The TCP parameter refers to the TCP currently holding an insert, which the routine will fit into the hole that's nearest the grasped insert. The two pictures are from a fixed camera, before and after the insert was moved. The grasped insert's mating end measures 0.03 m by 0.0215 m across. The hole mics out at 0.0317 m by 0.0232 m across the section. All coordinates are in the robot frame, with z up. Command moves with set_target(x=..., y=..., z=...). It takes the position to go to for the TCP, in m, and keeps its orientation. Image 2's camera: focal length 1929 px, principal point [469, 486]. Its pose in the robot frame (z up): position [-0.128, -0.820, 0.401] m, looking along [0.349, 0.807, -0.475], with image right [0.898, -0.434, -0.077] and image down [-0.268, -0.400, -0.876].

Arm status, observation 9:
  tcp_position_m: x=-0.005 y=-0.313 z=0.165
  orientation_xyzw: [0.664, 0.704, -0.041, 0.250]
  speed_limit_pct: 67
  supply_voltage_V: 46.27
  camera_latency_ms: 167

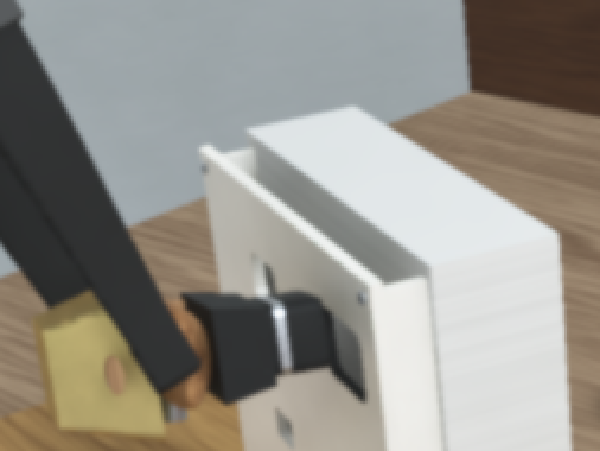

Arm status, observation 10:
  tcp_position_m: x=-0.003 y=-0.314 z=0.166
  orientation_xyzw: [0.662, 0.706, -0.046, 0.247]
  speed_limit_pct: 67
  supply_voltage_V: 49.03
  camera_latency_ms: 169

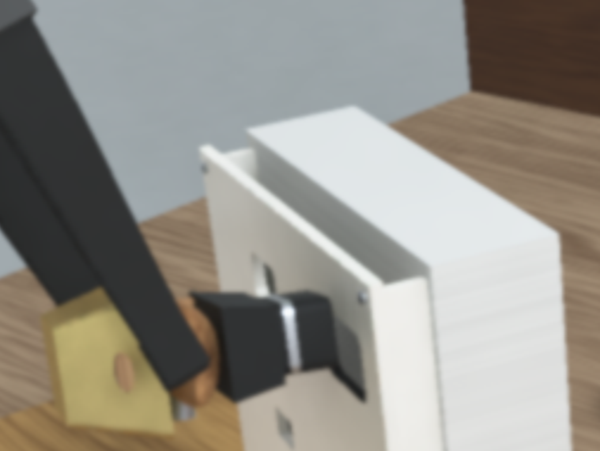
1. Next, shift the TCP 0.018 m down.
set_target(x=-0.003, y=-0.314, z=0.148)
